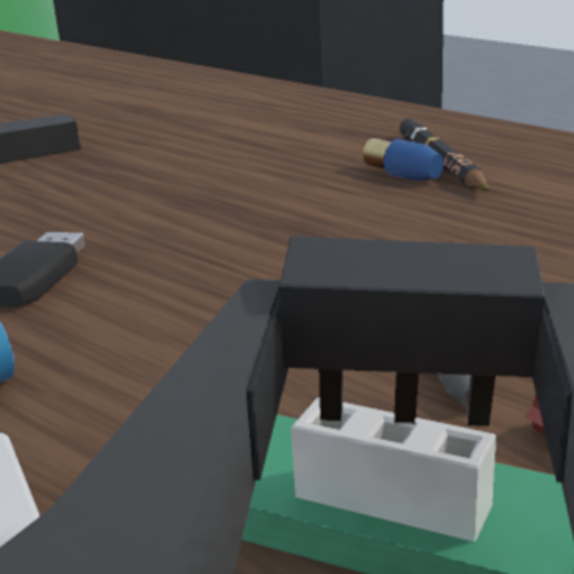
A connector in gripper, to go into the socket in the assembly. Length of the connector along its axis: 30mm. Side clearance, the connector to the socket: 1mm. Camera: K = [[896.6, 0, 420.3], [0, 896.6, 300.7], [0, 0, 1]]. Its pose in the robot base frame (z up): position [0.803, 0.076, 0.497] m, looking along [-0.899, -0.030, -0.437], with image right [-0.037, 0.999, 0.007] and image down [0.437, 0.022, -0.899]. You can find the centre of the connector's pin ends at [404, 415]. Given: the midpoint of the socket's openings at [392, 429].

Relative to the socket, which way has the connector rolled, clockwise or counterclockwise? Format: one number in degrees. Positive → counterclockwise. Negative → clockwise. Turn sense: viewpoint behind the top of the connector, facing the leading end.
+21
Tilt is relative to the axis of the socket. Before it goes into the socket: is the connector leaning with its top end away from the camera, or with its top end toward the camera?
toward
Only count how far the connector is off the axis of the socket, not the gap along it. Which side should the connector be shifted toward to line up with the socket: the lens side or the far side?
the far side
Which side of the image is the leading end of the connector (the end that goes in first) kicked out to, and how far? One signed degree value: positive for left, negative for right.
2°
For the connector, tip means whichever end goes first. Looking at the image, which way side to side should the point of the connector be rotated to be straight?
Right
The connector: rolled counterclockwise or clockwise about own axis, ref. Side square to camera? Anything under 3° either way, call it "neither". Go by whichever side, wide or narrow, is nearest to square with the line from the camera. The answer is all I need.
neither
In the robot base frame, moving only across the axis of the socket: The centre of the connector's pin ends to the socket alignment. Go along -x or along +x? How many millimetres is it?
-x, 7.9 mm
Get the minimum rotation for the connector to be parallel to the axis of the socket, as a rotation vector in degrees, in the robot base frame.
[3, -10, 0]
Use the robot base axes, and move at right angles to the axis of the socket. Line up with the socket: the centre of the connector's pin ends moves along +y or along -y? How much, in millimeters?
-y, 2.5 mm
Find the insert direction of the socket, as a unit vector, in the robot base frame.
[0.00, 0.00, -1.00]
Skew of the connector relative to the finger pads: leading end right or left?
left
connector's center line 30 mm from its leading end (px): [413, 264]
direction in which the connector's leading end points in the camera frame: [-0.05, 0.80, 0.59]
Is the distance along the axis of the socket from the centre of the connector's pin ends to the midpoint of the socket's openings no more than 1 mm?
no
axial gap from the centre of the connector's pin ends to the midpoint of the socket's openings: 8.1 mm
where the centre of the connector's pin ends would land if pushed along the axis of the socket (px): [404, 456]
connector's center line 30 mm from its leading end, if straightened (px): [404, 246]
